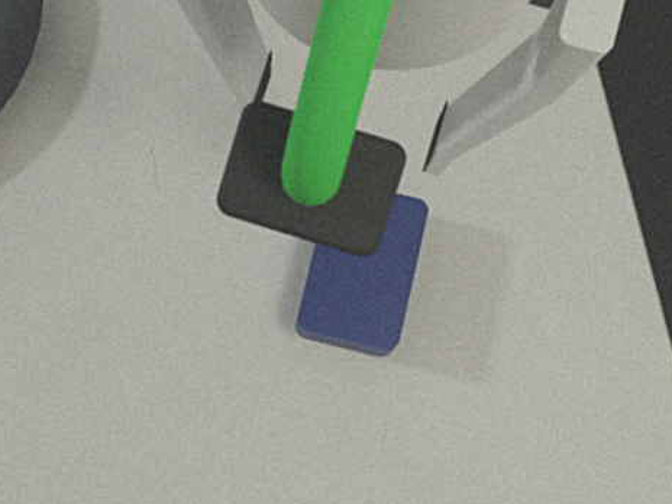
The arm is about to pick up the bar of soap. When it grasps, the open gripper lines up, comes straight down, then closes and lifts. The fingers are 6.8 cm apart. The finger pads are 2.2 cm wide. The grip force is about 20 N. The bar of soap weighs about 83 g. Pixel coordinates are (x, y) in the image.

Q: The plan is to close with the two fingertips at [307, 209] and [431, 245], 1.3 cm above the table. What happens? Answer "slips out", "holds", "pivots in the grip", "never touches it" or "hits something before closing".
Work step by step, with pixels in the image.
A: Way in: clear.
The fingers overlap it by 1.1 cm from their tips.
Width at the pads: 5.3 cm
Once gripped, the pads press on it head-on.
Weight: about 83 g
Center of mass: [361, 269], 2.3 cm horizontally from the middle of where it's gripped
The pads can hold that.
Answer: holds
